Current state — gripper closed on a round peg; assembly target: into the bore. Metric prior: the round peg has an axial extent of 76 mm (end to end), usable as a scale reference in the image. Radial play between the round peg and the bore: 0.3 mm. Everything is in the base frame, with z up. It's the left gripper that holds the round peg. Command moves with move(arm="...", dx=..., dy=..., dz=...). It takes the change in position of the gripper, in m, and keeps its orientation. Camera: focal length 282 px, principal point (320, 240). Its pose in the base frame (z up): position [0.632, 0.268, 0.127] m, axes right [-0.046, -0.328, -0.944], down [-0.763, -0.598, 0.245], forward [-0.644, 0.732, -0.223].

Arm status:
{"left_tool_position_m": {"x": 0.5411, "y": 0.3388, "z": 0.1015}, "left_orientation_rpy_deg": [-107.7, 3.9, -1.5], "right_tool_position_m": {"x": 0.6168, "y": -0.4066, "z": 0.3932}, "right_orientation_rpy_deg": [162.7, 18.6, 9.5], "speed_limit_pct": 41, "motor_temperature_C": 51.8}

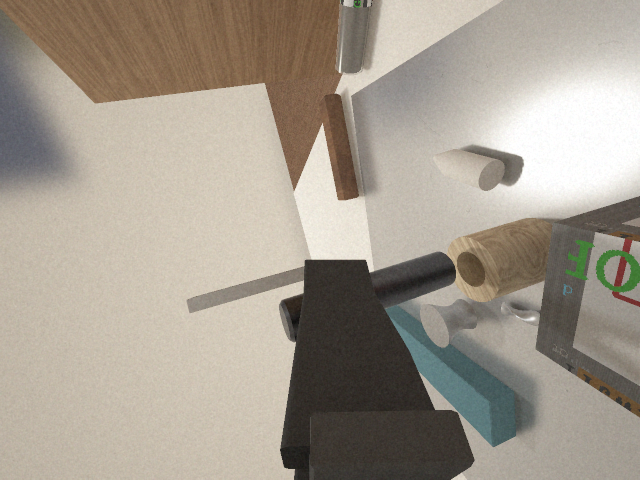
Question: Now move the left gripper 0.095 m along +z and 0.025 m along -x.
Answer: move(arm="left", dx=-0.0250, dy=0.0000, dz=0.0950)
